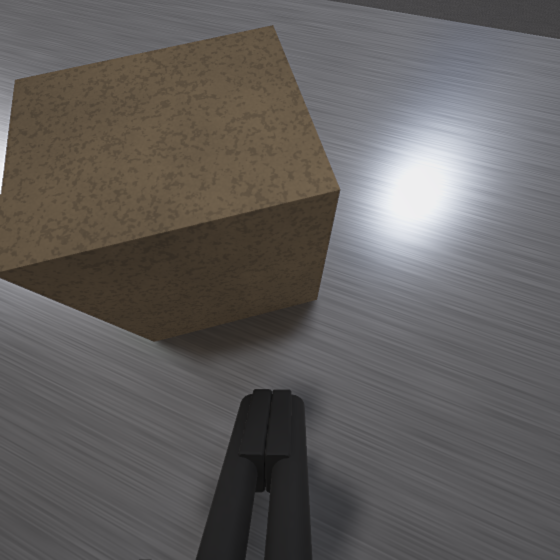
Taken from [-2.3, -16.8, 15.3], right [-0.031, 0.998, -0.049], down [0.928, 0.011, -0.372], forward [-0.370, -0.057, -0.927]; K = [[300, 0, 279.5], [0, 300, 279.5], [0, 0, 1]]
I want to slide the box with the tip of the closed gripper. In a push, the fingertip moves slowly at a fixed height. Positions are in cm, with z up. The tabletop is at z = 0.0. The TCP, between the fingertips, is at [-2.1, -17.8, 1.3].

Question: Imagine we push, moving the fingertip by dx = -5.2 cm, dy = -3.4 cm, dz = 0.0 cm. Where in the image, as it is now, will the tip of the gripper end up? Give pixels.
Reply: [209, 291]

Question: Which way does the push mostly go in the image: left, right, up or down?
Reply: up

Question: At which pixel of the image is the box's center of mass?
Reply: [201, 215]

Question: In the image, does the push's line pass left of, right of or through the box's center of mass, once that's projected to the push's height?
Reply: Left of it

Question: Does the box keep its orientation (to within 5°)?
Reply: No.

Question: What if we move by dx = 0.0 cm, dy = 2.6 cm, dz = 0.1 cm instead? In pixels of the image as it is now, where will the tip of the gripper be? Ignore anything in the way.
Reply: [334, 406]
